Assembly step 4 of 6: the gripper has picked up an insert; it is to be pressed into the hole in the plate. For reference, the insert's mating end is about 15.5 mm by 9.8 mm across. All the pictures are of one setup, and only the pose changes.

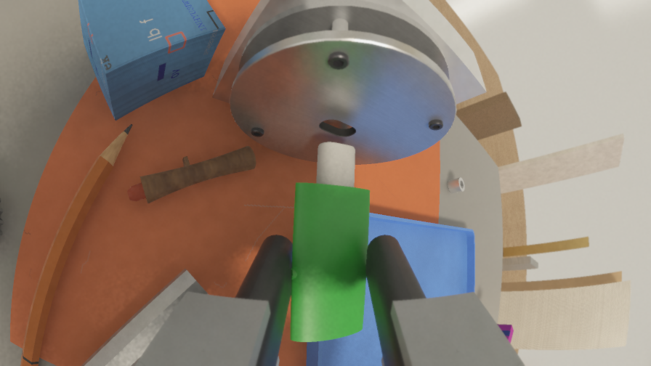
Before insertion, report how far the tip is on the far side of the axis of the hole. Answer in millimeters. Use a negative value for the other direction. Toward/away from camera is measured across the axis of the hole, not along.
0.0
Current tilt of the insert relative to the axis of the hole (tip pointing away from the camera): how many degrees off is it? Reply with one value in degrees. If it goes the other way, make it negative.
-9
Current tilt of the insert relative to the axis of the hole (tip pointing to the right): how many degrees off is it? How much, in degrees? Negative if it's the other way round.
-1
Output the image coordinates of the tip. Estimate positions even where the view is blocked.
(336, 146)
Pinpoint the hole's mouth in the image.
(337, 128)
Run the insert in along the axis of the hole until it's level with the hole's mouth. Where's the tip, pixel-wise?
(337, 128)
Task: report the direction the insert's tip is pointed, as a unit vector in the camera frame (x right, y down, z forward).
[0.04, -0.99, 0.13]

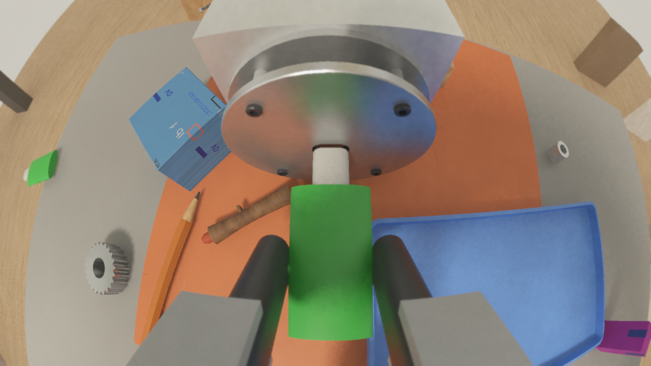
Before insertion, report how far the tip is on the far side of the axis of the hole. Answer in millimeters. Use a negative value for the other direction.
0.0
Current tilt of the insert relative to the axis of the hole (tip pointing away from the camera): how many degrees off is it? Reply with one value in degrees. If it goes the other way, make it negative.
0
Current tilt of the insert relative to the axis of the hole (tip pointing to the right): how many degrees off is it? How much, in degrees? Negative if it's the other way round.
0
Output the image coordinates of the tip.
(330, 152)
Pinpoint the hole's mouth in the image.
(330, 149)
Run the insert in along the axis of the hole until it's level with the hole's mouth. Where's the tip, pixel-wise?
(330, 149)
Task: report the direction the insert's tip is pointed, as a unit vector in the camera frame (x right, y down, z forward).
[0.00, -0.95, 0.32]

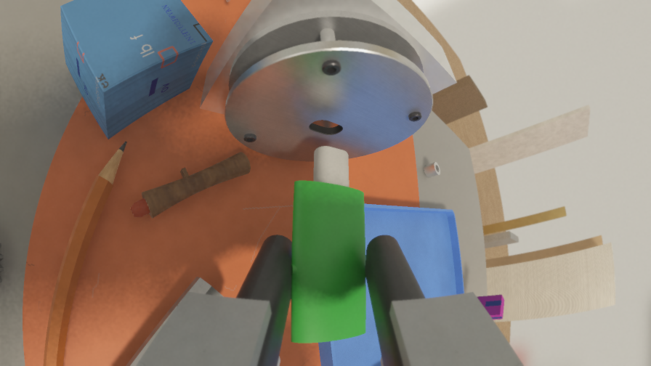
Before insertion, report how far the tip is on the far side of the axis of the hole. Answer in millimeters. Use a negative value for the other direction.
1.0
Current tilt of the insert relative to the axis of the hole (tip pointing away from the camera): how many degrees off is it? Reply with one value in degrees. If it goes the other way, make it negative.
3
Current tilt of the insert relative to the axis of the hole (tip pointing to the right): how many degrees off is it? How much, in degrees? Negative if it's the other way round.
5
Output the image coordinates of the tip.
(331, 152)
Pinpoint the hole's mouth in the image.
(326, 127)
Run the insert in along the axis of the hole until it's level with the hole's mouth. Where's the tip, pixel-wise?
(329, 128)
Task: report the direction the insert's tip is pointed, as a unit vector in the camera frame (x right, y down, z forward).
[0.00, -0.95, 0.32]
